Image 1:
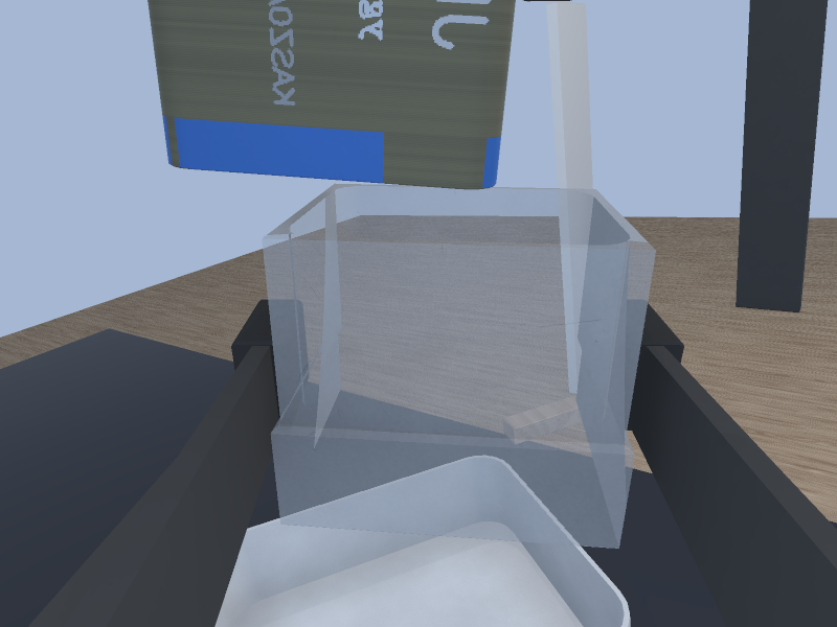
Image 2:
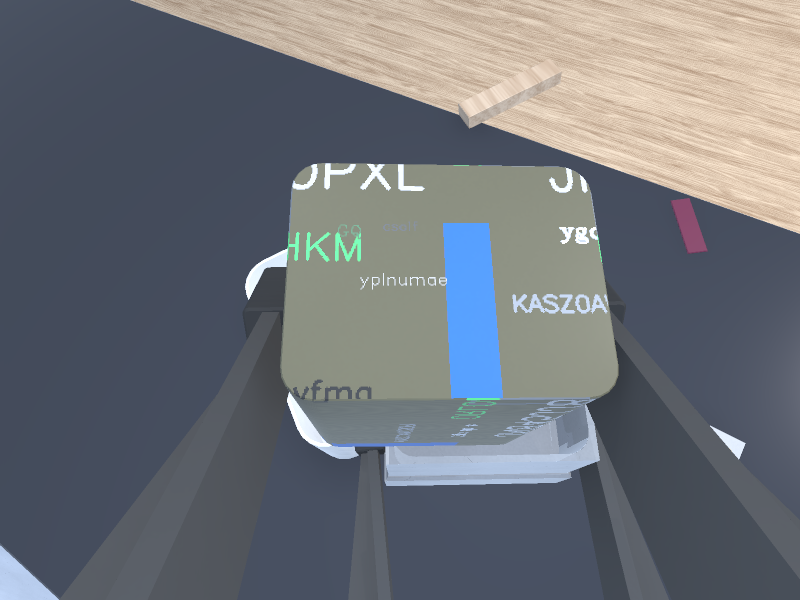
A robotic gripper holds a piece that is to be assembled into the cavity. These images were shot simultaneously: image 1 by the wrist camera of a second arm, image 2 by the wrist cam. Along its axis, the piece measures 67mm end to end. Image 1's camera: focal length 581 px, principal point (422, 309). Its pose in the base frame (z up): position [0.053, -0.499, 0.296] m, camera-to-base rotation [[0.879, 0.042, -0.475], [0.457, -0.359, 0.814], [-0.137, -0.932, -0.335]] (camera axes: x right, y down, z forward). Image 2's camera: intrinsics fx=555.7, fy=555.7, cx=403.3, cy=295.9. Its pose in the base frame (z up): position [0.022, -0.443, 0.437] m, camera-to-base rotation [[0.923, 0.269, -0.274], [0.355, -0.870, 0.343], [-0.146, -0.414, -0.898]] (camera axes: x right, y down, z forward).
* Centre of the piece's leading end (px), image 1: (351, 155)
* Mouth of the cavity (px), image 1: (458, 209)
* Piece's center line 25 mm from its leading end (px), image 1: (351, 6)
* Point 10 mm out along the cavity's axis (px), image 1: (460, 155)
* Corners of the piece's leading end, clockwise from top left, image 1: (155, 167), (252, 130), (492, 147), (496, 192)
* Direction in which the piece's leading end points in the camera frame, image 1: [-0.05, 0.91, 0.42]
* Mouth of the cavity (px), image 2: (486, 377)
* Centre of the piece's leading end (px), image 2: (417, 367)
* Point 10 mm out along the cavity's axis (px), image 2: (491, 367)
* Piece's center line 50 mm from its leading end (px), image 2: (436, 307)
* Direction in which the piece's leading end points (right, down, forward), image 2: [-0.05, 0.36, 0.93]
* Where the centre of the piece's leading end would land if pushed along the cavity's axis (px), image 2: (417, 376)
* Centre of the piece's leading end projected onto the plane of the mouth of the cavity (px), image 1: (353, 206)

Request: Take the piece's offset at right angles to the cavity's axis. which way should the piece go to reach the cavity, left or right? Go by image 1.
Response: right

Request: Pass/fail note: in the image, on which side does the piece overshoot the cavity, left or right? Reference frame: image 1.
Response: Left

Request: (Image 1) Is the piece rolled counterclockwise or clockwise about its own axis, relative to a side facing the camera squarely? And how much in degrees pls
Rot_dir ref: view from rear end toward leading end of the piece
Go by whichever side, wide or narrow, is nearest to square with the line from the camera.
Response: Clockwise, 12°

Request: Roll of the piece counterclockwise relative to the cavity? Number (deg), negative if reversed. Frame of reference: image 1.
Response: 0

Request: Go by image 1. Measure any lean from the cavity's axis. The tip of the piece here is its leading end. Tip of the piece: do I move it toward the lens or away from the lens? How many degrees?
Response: Toward the lens, 3°

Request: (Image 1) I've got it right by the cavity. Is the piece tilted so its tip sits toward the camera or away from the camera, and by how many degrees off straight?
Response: Tip away from the camera, 3°

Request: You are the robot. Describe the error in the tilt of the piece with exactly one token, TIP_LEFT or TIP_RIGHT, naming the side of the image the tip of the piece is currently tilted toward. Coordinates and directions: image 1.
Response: TIP_LEFT

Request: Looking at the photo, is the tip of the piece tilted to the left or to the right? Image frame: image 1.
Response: To the left.

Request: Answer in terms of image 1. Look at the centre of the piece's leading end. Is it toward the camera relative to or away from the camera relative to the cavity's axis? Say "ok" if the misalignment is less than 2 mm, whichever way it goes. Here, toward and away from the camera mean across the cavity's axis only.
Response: Away
